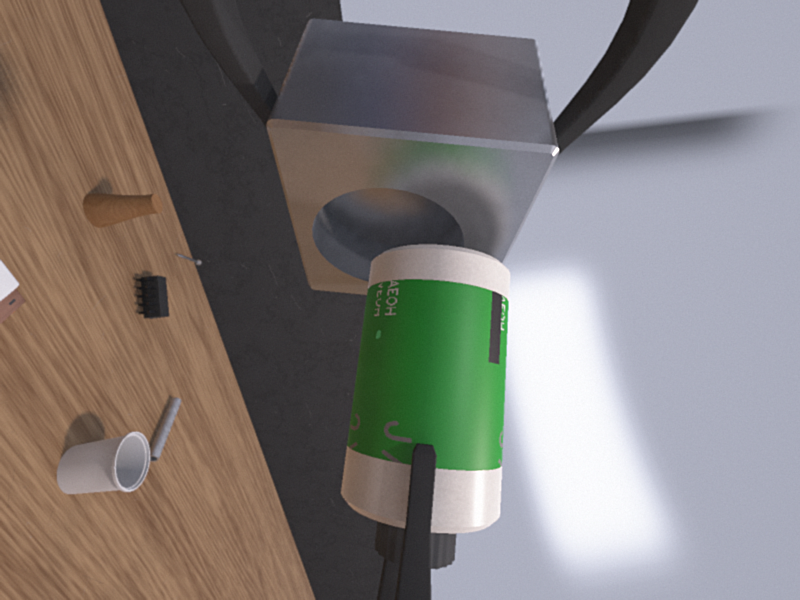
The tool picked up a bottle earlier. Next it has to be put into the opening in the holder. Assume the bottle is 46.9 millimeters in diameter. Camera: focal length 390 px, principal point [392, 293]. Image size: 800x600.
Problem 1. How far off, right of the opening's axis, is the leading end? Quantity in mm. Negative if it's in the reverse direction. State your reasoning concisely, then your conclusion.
Leading end at [439, 267], opening at [387, 244]
Gap along the axis ≈ 7.0 mm
Pushed straight in, it lands at [439, 251]
Its miss has a component of 52.6 px right
Scale that way ≈ 2.84 px/mm
Offset = 52.6 / 2.84 = 18.5 mm
Final answer: 18.5
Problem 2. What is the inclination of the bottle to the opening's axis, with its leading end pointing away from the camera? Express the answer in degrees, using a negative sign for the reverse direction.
-17
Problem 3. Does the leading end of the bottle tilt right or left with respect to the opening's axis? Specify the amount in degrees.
right, 1 degree
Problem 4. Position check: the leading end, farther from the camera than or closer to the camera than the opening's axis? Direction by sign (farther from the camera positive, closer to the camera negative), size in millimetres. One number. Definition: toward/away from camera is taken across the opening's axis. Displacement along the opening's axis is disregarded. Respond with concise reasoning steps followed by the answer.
Leading end at [439, 267], opening at [387, 244]
Gap along the axis ≈ 7.0 mm
Pushed straight in, it lands at [439, 251]
Its miss has a component of 3.1 px farther from the camera
Scale that way ≈ 1.76 px/mm
Offset = 3.1 / 1.76 = 1.8 mm
Final answer: 1.8
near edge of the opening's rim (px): [386, 188]
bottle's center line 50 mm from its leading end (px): [425, 419]
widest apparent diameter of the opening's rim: 152 px
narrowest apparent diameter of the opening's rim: 95 px
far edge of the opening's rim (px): [388, 284]
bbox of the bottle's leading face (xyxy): [377, 244, 503, 284]
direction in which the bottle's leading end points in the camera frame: [0.11, -0.97, 0.23]
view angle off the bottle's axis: 72 degrees
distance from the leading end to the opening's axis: 18.6 mm
